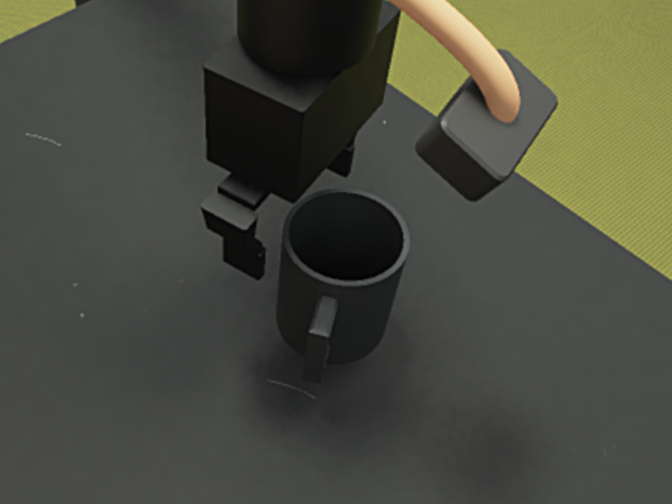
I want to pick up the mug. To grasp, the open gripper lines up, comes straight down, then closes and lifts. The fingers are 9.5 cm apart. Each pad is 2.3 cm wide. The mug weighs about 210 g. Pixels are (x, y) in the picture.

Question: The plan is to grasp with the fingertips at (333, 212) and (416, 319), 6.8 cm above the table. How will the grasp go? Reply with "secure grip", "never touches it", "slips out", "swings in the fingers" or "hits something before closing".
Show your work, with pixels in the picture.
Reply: Way in: a finger hits the mug at (339, 188).
Answer: hits something before closing
